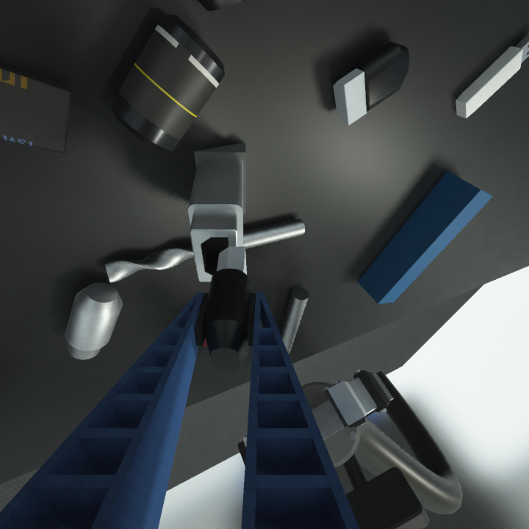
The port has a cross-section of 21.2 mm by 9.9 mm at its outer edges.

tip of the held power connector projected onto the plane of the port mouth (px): (234, 260)
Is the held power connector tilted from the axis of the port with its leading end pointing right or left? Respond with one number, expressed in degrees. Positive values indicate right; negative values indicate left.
+3
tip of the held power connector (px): (233, 266)
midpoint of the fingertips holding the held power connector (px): (231, 300)
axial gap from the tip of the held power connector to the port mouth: 3.3 mm
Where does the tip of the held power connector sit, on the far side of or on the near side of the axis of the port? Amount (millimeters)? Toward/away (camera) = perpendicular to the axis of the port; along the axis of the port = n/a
far side, 0.6 mm
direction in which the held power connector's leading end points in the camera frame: [-0.01, -0.71, 0.71]
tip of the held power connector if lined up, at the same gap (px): (215, 264)
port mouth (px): (216, 258)
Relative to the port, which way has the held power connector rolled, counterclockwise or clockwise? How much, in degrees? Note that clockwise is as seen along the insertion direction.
counterclockwise, 3°
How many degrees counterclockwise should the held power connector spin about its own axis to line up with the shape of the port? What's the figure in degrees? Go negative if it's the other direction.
-3
